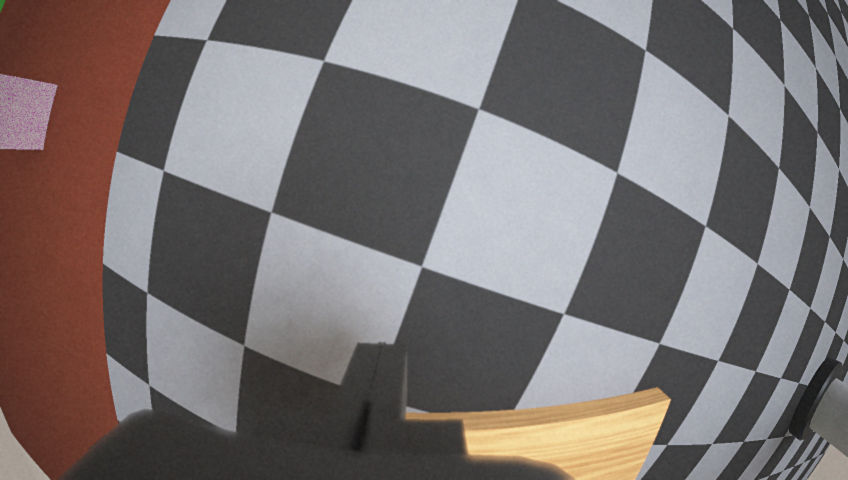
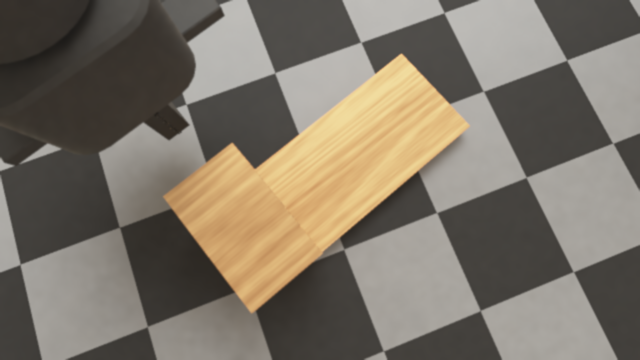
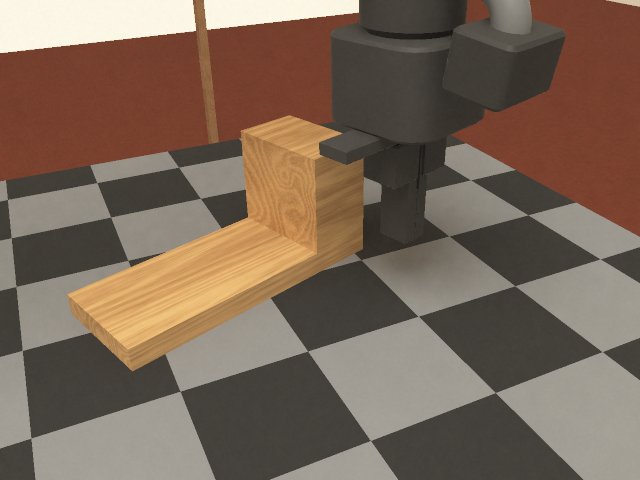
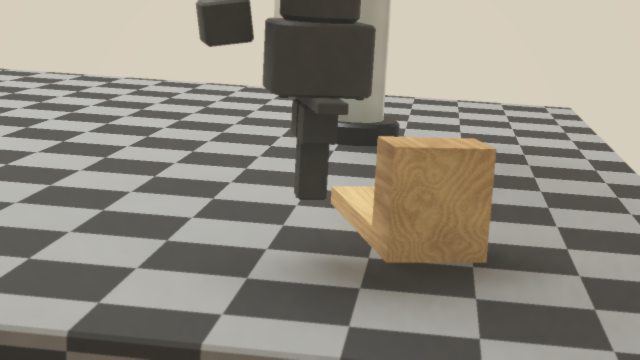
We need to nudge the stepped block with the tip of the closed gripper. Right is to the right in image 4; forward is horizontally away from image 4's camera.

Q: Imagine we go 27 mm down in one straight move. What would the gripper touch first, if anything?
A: Nothing
